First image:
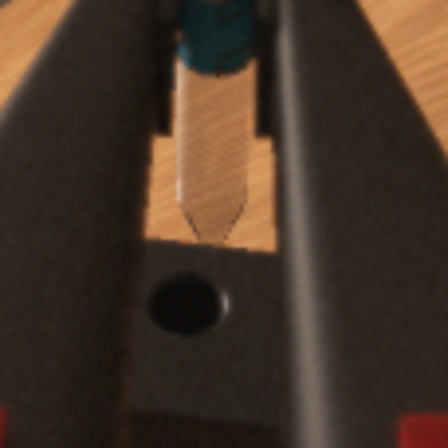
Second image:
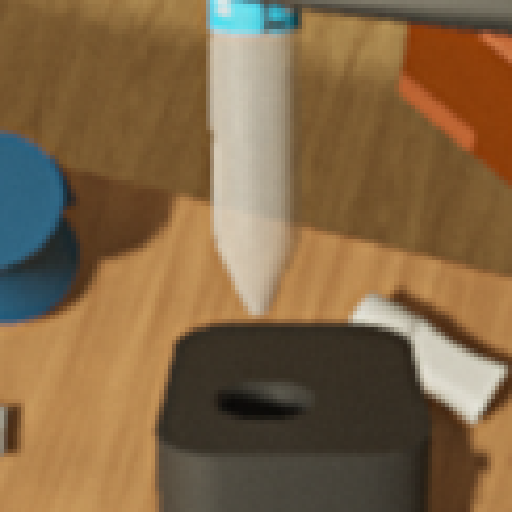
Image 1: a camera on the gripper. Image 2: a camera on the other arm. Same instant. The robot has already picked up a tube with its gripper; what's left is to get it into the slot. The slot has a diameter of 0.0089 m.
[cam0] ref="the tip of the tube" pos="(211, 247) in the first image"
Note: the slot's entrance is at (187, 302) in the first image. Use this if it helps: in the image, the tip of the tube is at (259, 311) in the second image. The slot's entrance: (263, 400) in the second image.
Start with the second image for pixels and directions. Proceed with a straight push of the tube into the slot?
Not yet. Move the tube 2.7 mm towards the camera. Then push it straight in.
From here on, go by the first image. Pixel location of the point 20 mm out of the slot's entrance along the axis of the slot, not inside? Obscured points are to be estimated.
(190, 167)
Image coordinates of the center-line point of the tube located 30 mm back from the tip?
(216, 34)
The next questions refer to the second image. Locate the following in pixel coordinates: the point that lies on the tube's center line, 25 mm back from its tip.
(256, 52)
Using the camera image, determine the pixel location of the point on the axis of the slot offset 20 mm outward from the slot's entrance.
(262, 201)
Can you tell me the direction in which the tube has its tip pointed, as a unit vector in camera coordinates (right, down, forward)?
[0.00, 0.94, 0.35]
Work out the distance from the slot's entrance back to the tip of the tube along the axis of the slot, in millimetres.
8.3 mm
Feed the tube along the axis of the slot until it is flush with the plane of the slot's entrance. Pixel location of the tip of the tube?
(259, 389)
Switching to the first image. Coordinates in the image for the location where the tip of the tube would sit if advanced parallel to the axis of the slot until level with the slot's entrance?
(209, 302)
